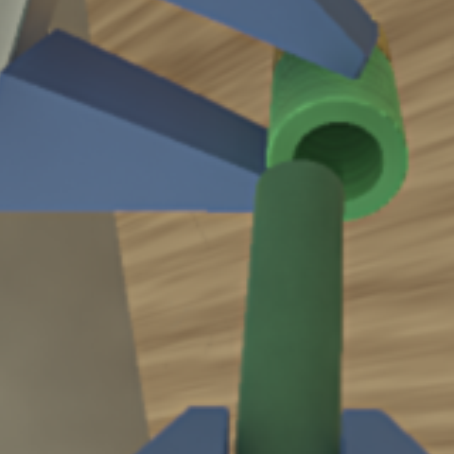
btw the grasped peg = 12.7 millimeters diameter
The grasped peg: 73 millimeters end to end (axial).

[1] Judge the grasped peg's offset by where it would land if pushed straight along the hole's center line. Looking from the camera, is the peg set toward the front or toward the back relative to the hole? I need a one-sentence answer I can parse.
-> It is set toward the back.
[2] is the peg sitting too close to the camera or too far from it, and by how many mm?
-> too far from the camera, 1.8 mm
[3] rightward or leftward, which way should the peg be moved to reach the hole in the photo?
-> rightward
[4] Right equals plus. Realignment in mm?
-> 5.7 mm
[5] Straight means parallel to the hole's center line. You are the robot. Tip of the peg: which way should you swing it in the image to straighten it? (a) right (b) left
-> b
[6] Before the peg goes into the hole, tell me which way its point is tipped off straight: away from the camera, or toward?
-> Toward
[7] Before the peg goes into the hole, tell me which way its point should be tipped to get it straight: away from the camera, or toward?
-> Away
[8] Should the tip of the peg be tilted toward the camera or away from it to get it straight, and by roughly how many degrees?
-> Away from the camera, 15°
